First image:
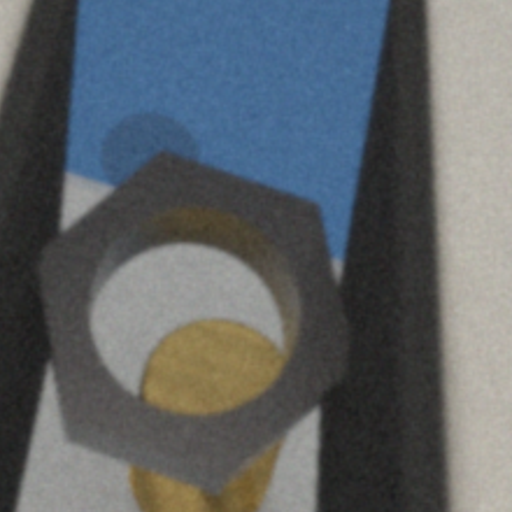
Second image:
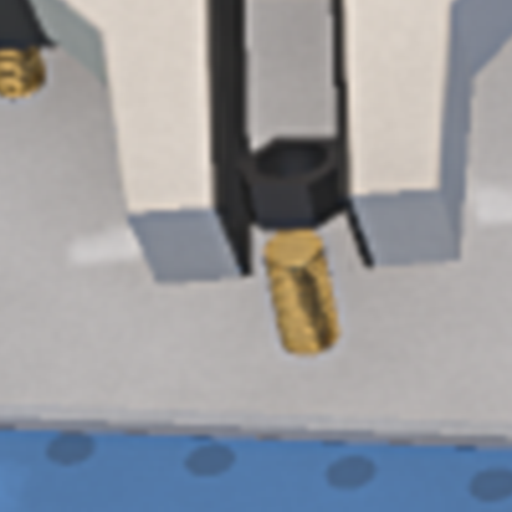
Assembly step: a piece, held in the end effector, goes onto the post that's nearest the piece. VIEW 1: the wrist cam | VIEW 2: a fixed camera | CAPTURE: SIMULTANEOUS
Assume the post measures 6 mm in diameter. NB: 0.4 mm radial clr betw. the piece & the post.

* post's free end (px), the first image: [217, 388]
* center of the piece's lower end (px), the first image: [185, 339]
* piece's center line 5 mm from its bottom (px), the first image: [194, 309]
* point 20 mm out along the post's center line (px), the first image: [271, 150]
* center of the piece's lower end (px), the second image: [301, 207]
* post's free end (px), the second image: [292, 247]
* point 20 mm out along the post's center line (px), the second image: [259, 76]
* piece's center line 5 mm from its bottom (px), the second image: [292, 160]
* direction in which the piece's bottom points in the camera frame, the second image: [0.15, 0.86, 0.49]
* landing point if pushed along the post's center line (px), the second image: [308, 245]
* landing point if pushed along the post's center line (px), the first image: [178, 383]
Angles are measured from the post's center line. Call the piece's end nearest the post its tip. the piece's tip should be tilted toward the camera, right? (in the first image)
yes
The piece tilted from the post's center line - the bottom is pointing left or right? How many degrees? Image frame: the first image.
2° left
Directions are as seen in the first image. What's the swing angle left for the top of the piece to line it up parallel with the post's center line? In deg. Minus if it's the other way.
2
